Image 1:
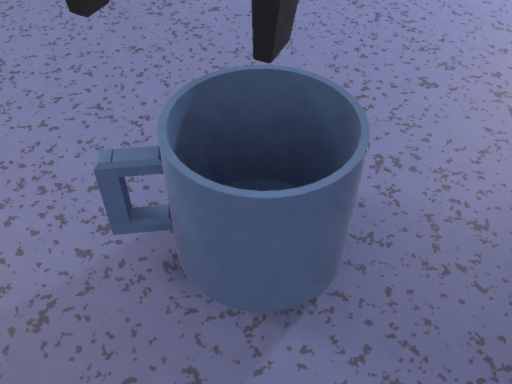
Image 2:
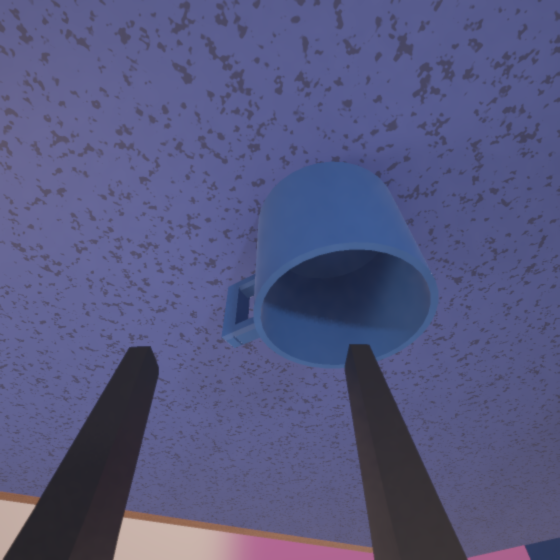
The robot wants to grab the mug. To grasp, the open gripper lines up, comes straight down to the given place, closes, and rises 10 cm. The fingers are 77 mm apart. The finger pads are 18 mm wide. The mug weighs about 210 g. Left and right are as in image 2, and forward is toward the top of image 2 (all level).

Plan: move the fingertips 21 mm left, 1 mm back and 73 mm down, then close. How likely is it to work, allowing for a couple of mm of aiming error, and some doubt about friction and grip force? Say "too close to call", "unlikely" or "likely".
likely
